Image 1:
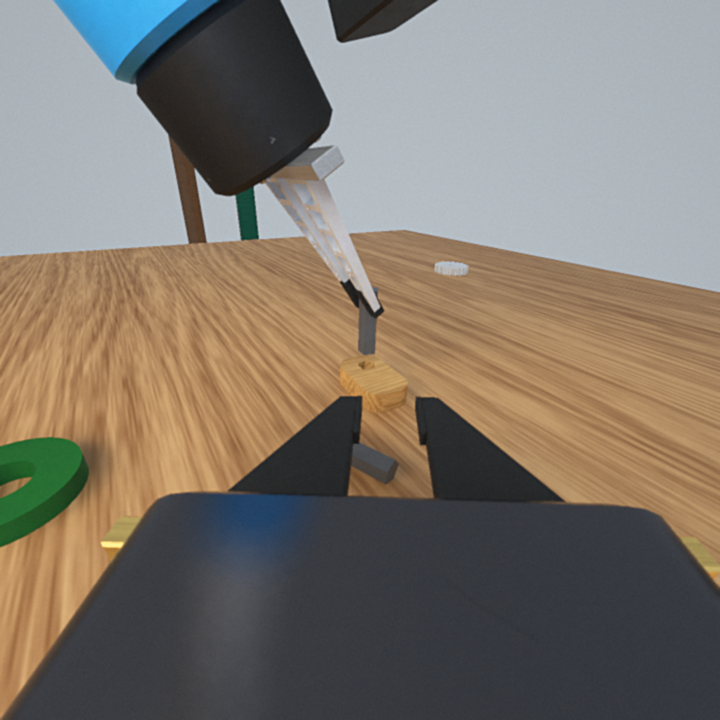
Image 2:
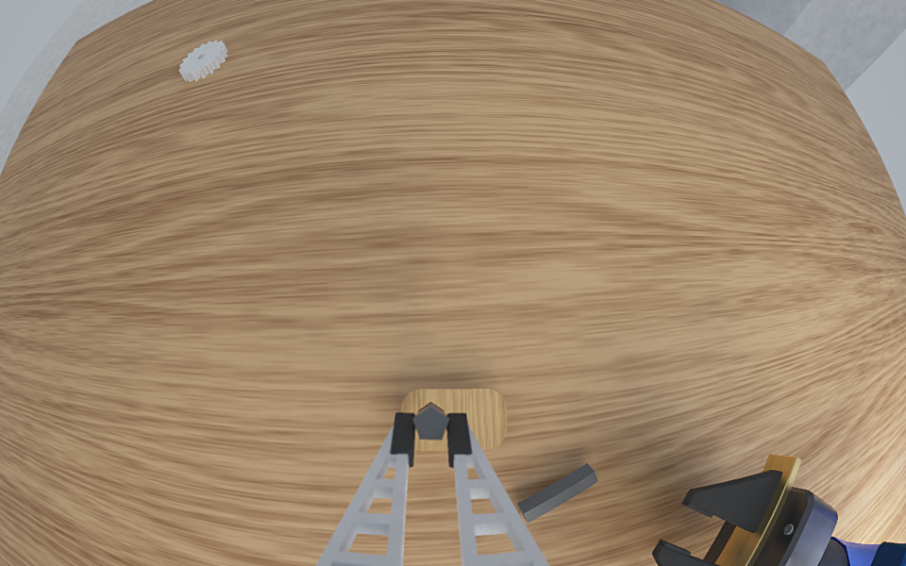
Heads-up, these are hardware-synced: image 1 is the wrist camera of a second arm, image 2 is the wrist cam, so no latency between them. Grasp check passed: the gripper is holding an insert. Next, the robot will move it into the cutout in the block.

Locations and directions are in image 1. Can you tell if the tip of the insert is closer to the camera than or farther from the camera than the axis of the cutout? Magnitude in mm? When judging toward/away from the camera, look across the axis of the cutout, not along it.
closer, 0.2 mm

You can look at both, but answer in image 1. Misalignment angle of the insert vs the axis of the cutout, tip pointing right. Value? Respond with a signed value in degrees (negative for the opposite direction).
0

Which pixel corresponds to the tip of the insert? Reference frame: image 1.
(367, 351)

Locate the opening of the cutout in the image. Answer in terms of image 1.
(366, 365)

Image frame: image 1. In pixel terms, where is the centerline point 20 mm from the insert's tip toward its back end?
(368, 321)

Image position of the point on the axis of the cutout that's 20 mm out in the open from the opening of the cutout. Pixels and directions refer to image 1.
(368, 336)

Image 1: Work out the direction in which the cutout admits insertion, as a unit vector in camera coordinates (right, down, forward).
[-0.03, 0.89, 0.46]

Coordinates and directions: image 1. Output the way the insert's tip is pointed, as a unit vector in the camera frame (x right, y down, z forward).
[-0.02, 0.89, 0.46]

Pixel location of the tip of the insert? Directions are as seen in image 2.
(431, 416)

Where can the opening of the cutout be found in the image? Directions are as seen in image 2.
(430, 415)

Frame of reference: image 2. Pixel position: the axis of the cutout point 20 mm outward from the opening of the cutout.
(430, 418)

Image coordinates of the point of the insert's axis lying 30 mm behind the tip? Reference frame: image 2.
(431, 422)

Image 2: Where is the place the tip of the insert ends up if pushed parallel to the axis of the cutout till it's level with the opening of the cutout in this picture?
(431, 415)

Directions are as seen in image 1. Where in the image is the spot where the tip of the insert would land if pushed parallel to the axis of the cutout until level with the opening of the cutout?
(366, 365)

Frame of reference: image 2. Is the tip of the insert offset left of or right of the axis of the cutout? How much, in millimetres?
right, 0.1 mm
